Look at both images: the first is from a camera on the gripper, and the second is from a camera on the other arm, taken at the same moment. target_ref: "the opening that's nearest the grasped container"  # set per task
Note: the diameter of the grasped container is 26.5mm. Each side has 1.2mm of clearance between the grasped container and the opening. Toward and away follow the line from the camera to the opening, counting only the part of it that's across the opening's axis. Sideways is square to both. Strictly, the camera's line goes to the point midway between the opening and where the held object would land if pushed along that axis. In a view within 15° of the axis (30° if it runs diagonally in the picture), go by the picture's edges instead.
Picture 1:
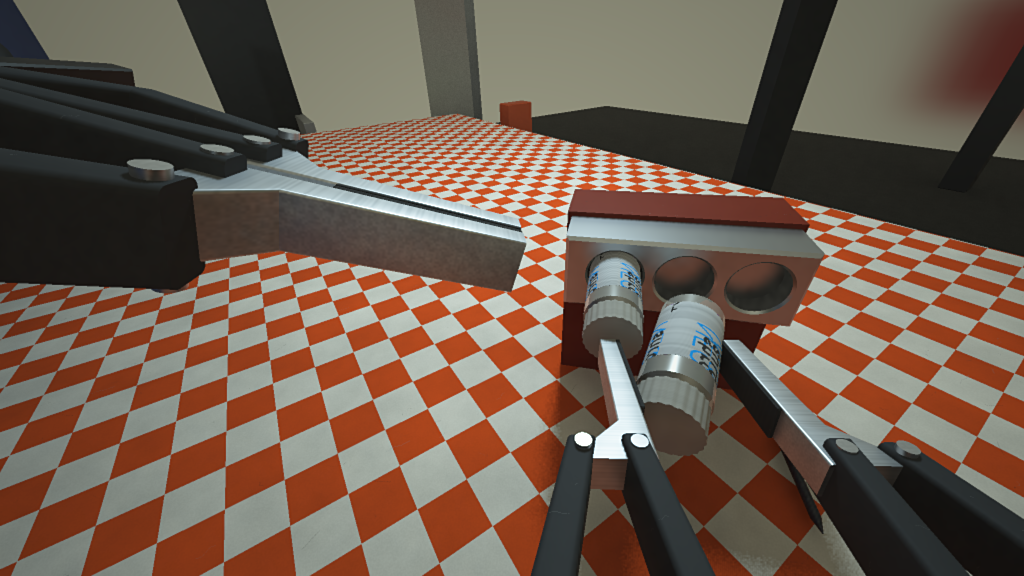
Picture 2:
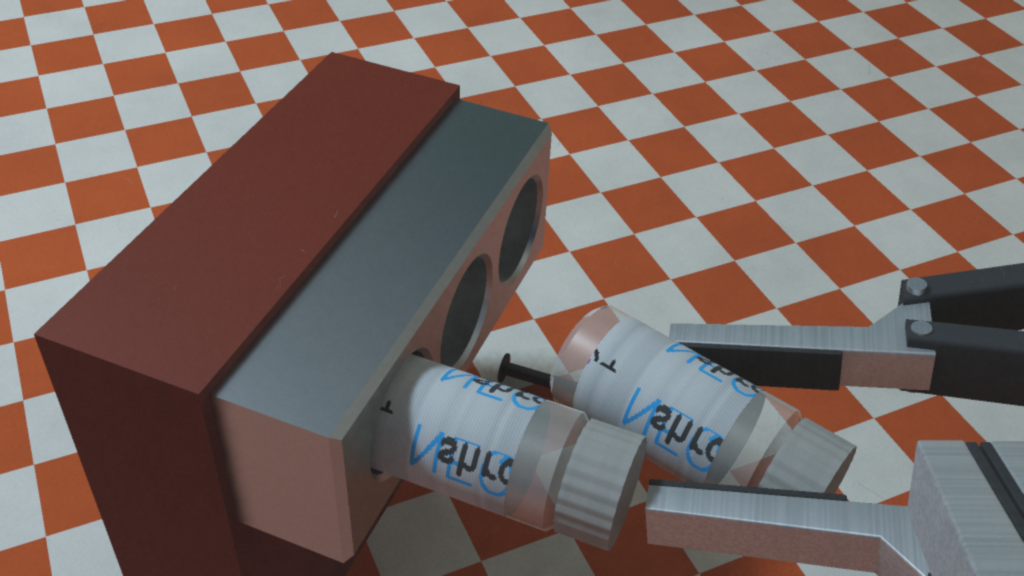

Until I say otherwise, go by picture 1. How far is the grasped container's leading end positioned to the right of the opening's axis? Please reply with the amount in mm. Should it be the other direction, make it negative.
0.0
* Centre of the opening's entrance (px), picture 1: (683, 282)
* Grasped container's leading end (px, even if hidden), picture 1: (692, 316)
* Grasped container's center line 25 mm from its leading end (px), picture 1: (683, 351)
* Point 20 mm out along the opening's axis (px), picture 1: (689, 304)
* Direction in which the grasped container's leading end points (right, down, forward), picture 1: [0.48, -0.52, 0.70]
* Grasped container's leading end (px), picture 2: (578, 350)
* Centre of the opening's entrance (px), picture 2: (467, 314)
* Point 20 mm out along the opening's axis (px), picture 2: (543, 339)
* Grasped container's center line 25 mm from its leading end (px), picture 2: (667, 403)
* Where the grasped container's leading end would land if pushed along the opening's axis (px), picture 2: (467, 315)
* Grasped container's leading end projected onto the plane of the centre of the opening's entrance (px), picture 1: (683, 282)
